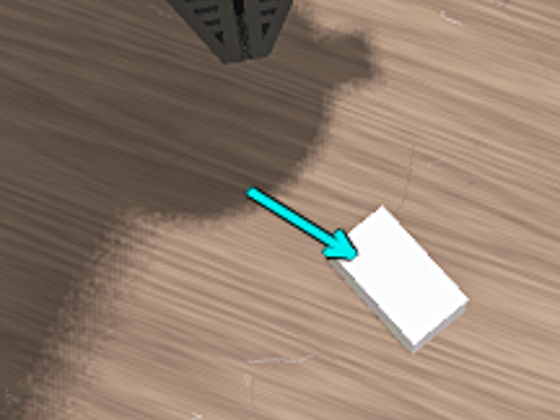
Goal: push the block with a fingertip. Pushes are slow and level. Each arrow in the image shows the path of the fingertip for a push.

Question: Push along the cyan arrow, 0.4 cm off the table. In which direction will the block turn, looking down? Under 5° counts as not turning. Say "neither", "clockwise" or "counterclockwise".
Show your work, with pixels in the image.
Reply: The push goes from (251, 192) to (351, 253).
In the image, it goes mostly right.
The center of mass is at (397, 280).
The push's line passes through the center of mass.
Pushing right, through the center of mass, slides it with almost no turn.
Answer: neither
